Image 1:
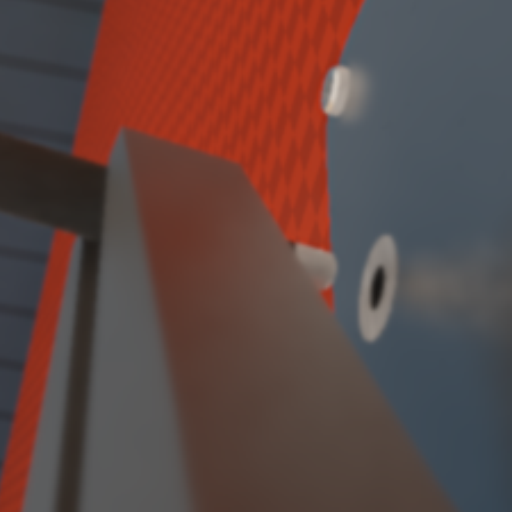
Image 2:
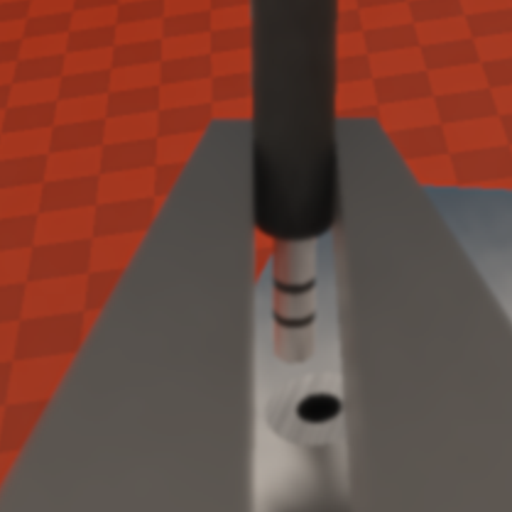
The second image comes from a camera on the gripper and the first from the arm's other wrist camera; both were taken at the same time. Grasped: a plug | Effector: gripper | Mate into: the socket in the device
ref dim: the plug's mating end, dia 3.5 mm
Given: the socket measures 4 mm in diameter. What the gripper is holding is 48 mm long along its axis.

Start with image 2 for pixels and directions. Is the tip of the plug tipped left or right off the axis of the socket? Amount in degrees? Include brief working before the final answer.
Tip at [294, 355]
30 mm back along its center line: [294, 41]
If it were straight, that would be at [239, 46]
The difference has a component of 54.4 px right
At about 13.23 px/mm, that's 54.4 / 13.23 = 4.1 mm
Its tail end leans asin(4.1 / 30) = 8° that way, so its tip points left
Answer: left, 8 deg
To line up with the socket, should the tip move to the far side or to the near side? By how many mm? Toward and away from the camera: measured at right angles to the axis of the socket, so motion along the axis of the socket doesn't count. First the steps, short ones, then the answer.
Image 2: tip at [294, 355], socket at [319, 408]
Image 1: tip at [331, 273], socket at [377, 288]
Let g be the gap along the axis, d the offset away from image 2's camera, and s the offset to the right in image 2
s ≈ -1.3 mm
In image 2 it looks 4.8 mm out along the axis: 0.76 g + 0.65 d = 4.8
In image 1 it looks 4.2 mm out along the axis: 0.95 g + 0.27 d - 0.14 s = 4.2
Solving: g = 3.2 mm, d = 3.7 mm
Answer: near side, 3.7 mm
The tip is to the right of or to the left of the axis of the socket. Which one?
left
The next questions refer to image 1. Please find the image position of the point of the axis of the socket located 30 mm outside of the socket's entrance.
[34, 228]
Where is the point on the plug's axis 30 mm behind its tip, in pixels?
[7, 174]
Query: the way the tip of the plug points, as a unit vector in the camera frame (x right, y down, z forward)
[0.94, 0.29, 0.18]
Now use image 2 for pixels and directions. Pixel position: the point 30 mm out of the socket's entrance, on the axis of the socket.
[267, 103]
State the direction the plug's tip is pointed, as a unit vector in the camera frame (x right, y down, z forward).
[0.02, 0.85, 0.53]
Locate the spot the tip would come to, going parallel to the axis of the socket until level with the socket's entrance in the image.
[299, 383]
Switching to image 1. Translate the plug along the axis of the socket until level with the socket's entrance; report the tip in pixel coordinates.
[365, 279]
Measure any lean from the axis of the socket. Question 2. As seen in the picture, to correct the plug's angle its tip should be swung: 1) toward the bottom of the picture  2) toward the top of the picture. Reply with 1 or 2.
2
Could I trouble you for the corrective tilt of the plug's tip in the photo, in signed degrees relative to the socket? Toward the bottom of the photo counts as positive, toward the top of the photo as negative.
-7°
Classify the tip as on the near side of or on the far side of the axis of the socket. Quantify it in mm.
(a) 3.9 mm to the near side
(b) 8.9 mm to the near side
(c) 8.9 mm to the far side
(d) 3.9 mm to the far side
d
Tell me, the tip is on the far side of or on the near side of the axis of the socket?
far side
